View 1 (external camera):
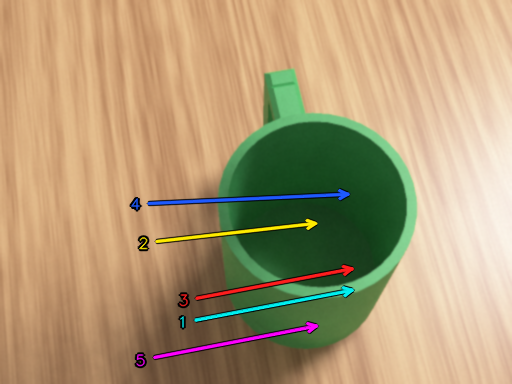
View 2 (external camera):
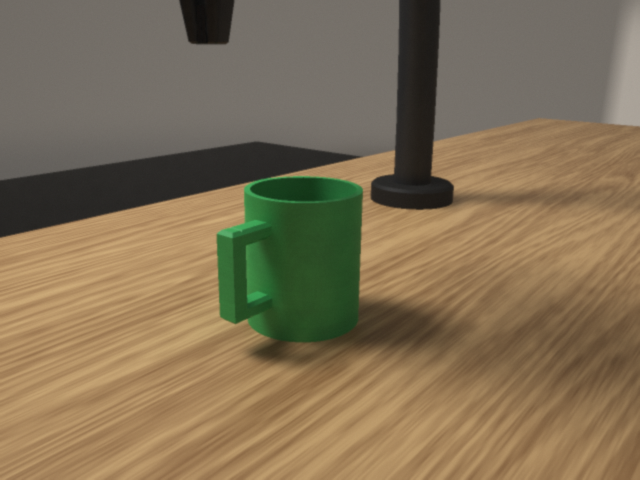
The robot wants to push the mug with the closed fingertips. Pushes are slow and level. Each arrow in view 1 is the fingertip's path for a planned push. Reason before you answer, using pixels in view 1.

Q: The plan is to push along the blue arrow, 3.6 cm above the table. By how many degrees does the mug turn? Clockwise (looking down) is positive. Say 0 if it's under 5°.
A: Center of mass: (305, 229)
Path: (149, 203) to (347, 194)
Looking along the push, its line passes 1.4 cm left of the center of mass.
Pushing on the left turns it clockwise.
Answer: 52
